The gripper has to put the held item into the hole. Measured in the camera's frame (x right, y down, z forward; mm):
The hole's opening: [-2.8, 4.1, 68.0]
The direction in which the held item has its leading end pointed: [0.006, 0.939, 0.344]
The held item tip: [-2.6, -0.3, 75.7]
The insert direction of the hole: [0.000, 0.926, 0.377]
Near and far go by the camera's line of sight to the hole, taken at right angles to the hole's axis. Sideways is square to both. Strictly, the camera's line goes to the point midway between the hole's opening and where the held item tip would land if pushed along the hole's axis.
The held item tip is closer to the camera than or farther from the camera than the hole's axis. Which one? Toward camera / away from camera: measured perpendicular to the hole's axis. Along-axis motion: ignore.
farther
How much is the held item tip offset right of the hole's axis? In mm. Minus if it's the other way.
1
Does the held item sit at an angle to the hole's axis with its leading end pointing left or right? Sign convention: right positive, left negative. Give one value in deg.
0
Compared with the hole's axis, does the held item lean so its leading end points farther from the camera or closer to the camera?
closer
